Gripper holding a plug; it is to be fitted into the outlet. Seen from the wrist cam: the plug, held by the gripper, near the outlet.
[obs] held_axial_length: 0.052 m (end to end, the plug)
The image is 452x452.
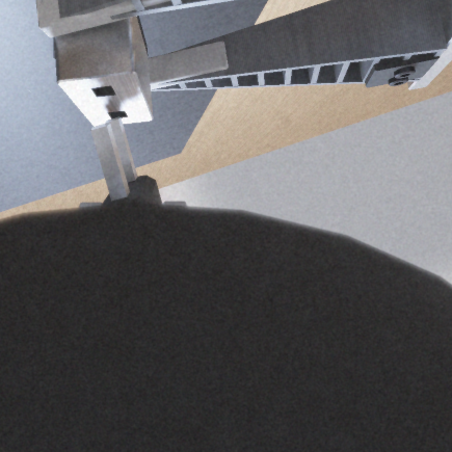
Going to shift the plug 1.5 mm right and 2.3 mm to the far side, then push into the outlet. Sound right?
Not yet. Swing the plug's tail end 12° left and 17° to the near side, pivoting on its tip. Then make that move, and push it straight in.
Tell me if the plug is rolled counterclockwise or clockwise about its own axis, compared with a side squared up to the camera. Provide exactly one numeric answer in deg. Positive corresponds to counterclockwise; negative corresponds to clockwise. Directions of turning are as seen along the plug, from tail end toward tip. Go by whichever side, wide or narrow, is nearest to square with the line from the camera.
+9
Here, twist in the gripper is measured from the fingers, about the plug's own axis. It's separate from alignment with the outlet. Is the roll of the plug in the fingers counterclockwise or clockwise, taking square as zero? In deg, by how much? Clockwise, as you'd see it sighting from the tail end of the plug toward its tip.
counterclockwise, 6°
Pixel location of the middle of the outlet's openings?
(111, 104)
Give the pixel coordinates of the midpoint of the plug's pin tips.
(106, 121)
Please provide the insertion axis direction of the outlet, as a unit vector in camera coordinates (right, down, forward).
[-0.07, -0.99, 0.12]
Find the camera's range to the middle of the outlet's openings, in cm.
14.3 cm
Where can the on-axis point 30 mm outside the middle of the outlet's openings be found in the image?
(119, 215)
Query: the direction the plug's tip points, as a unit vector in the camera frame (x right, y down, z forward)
[-0.27, -0.95, -0.18]
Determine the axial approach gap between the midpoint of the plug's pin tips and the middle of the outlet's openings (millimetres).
5.3 mm
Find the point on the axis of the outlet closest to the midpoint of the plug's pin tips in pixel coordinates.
(112, 123)
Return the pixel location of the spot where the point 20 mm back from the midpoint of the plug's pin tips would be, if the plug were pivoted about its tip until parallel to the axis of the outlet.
(112, 196)
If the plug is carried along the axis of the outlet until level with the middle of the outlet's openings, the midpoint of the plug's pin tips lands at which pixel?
(105, 102)
